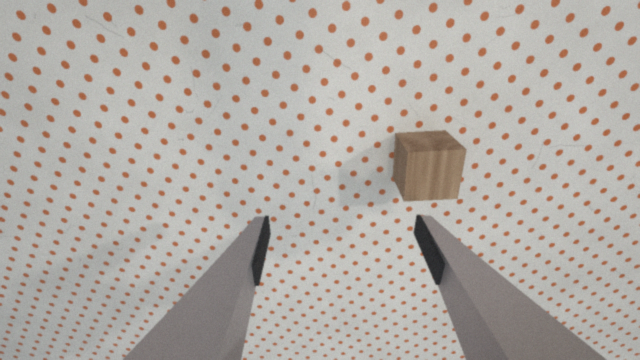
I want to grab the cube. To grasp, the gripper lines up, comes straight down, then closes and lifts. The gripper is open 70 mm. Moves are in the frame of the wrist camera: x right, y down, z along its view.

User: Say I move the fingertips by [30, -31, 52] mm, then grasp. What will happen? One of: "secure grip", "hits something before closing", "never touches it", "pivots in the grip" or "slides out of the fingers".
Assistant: hits something before closing
